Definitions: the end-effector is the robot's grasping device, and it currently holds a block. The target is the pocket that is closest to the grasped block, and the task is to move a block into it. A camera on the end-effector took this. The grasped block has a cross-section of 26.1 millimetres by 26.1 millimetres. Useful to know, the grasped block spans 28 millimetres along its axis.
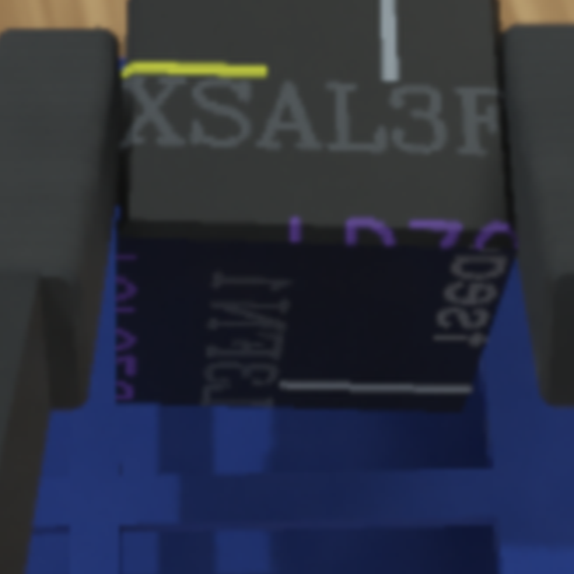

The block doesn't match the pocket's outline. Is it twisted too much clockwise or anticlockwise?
clockwise
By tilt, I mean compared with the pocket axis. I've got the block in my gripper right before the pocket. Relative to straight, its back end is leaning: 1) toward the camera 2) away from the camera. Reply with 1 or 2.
2
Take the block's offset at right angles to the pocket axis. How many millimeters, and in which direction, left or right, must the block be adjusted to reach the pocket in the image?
1.4 mm, right
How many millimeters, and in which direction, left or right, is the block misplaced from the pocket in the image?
1.4 mm, left
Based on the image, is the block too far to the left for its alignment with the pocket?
Yes
